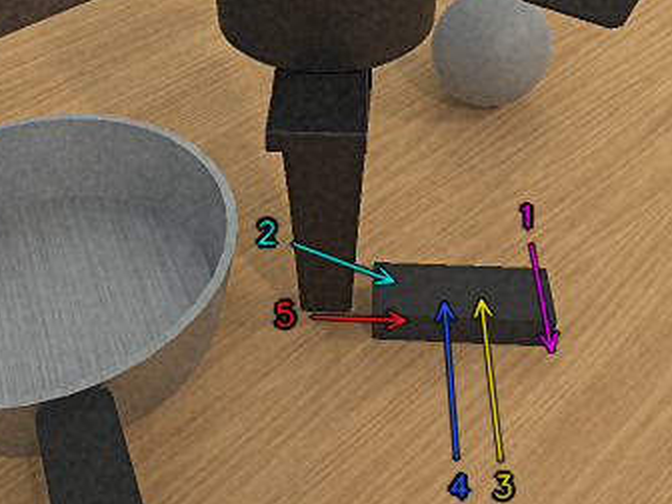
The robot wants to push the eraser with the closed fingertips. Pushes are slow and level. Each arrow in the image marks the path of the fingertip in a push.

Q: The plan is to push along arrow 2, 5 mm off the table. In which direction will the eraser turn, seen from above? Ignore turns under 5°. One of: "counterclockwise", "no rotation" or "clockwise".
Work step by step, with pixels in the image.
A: The push goes from [293, 243] to [392, 281].
In the image, it goes mostly right.
The center of mass is at [459, 303].
The push's line passes through the center of mass.
Pushing right, through the center of mass, slides it with almost no turn.
Answer: no rotation
